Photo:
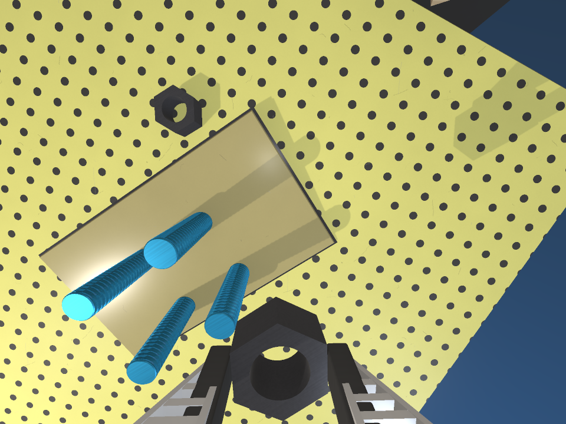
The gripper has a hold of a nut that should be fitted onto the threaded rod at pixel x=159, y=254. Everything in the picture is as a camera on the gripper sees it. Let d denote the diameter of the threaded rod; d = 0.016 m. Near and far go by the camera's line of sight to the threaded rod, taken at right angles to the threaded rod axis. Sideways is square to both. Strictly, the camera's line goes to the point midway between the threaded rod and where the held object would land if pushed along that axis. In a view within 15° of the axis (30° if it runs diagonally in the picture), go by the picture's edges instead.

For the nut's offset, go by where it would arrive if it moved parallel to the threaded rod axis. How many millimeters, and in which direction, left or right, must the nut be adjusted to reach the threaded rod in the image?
55 mm, left
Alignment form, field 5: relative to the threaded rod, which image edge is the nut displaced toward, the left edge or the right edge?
Right edge
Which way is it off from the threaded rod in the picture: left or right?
Right
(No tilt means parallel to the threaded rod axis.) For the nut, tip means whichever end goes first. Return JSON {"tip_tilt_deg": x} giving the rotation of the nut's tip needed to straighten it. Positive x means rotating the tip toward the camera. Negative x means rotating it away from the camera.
{"tip_tilt_deg": 5}
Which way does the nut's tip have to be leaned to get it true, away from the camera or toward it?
Toward
